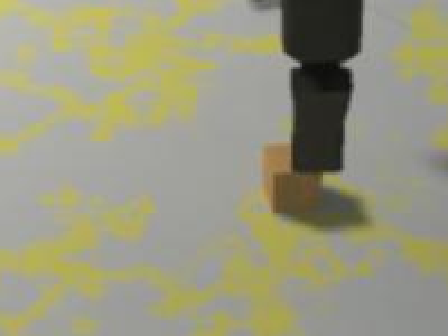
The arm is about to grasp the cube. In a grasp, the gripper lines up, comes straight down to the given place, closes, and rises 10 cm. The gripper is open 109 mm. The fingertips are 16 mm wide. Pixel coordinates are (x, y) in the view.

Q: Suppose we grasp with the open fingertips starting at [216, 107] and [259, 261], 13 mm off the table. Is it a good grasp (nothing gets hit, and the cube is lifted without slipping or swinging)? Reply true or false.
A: false
